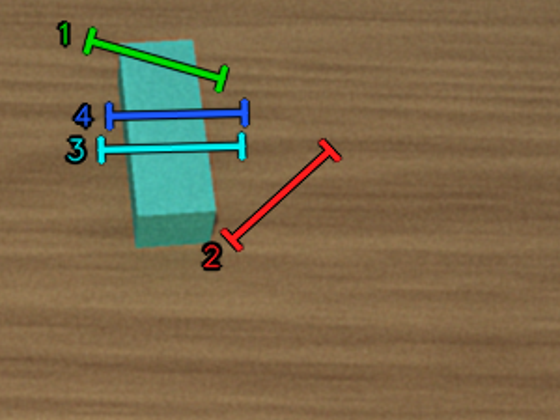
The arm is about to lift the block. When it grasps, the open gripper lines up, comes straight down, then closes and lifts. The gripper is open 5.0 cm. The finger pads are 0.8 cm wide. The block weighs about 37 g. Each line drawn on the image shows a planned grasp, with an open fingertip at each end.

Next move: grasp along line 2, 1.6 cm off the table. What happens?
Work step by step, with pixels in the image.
Open fingertips: (231, 239) and (329, 150)
Way in: clear.
Between the pads: nothing. They close 0.5 cm to the side of it.
Answer: The fingers miss it, and close on air.
